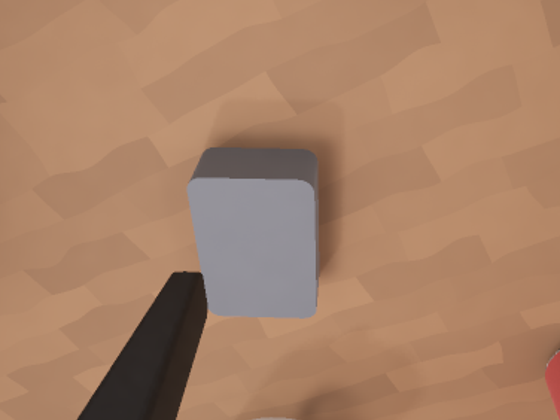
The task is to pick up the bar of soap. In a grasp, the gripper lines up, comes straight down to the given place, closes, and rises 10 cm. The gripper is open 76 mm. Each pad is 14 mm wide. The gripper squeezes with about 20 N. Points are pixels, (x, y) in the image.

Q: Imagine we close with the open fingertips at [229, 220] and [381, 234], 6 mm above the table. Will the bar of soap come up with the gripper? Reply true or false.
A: false
